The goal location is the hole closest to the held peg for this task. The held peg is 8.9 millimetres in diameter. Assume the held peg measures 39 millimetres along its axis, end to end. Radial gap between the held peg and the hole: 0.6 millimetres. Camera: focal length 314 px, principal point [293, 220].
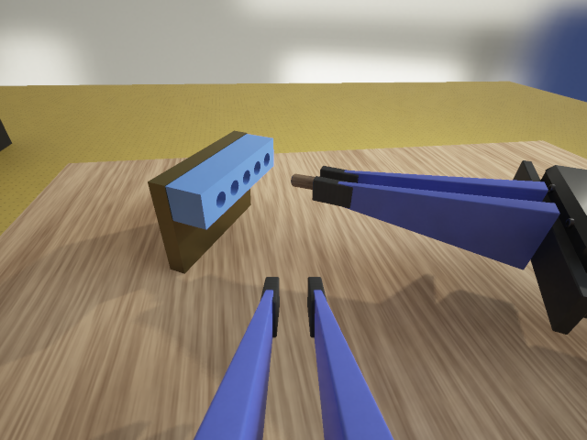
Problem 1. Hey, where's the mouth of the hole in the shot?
[257, 168]

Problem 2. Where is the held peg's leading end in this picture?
[292, 179]

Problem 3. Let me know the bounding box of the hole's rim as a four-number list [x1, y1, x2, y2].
[254, 161, 260, 175]

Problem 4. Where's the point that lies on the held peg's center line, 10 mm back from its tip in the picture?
[306, 182]

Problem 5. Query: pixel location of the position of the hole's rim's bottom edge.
[256, 175]

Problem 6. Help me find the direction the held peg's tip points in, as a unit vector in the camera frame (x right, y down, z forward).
[-0.92, -0.20, 0.34]

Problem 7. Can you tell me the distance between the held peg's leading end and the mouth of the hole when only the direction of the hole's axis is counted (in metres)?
0.0267 m

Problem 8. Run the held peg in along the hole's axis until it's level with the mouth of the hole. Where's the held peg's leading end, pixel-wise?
[257, 172]

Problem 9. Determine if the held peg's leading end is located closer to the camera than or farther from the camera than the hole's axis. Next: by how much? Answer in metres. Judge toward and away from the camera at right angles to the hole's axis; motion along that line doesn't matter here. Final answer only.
Farther, 0.0019 m

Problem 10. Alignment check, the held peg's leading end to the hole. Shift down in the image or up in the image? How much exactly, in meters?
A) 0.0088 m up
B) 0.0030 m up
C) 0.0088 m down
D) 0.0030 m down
B

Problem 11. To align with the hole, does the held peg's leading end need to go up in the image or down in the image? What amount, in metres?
Up, 0.0030 m
